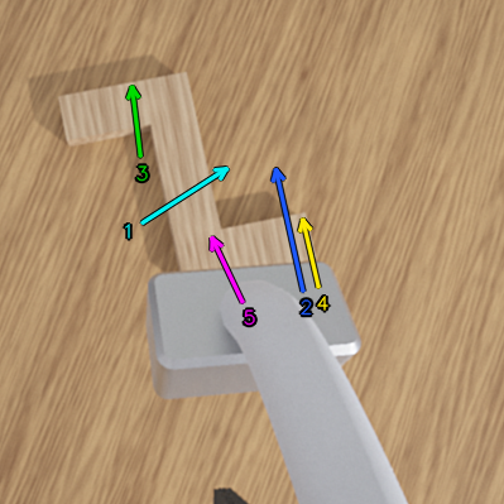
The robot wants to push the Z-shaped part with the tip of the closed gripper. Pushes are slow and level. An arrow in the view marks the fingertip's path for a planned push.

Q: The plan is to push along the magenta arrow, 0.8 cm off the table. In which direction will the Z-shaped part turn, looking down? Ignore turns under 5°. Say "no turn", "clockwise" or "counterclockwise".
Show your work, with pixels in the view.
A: The push goes from (242, 301) to (212, 238).
In the view, it goes mostly up.
The center of mass is at (184, 178).
The push's line passes through the center of mass.
Pushing up, through the center of mass, slides it with almost no turn.
Answer: no turn
